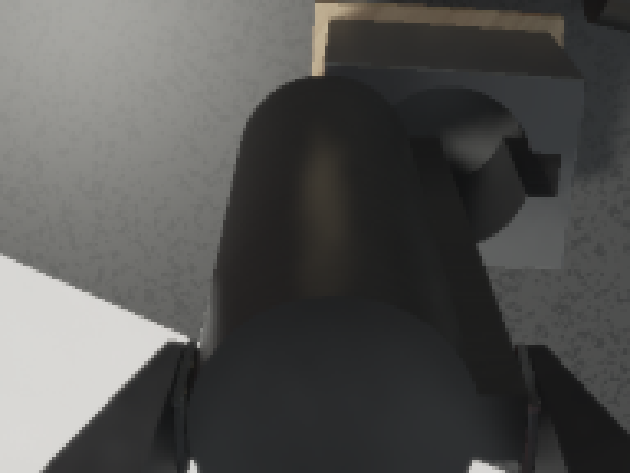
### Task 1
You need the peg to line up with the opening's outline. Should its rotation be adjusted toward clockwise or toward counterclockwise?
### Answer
It should be adjusted toward clockwise.
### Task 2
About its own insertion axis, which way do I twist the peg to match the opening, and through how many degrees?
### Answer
Clockwise, through 2 degrees.
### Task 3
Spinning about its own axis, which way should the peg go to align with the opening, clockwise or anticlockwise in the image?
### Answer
It should go clockwise.
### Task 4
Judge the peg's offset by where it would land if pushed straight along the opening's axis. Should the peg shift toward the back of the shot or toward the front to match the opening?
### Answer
Toward the back
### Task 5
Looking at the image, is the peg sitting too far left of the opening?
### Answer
Yes
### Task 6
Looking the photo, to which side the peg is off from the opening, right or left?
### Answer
Left
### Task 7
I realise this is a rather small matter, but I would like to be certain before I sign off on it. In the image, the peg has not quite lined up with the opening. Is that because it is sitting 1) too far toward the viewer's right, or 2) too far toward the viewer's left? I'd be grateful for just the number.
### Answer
2
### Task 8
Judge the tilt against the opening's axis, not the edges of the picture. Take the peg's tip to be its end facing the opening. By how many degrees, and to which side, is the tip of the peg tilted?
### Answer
2° to the left
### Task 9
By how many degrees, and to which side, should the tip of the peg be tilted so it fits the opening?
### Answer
2° to the right
